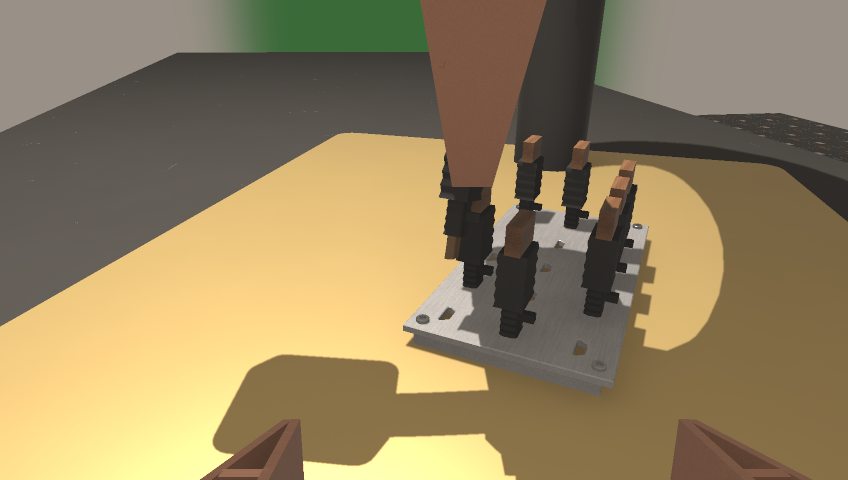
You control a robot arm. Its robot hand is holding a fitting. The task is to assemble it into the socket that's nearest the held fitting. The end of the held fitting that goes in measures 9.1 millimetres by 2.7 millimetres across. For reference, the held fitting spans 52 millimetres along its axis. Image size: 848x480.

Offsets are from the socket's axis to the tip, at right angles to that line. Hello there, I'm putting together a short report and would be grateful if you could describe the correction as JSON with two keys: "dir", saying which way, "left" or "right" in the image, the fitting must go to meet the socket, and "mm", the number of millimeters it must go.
{"dir": "left", "mm": 0.8}
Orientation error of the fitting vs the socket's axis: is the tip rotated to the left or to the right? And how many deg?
left, 6 degrees
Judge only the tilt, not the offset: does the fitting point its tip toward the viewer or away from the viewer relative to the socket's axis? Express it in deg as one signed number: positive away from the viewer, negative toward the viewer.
-14
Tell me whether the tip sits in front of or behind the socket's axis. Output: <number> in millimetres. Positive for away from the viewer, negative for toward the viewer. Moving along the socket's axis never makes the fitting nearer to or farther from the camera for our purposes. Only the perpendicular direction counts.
-3.6
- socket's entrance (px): (447, 313)
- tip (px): (452, 257)
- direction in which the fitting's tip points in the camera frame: [-0.13, 0.97, 0.19]
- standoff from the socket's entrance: 25.5 mm
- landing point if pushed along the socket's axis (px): (449, 318)
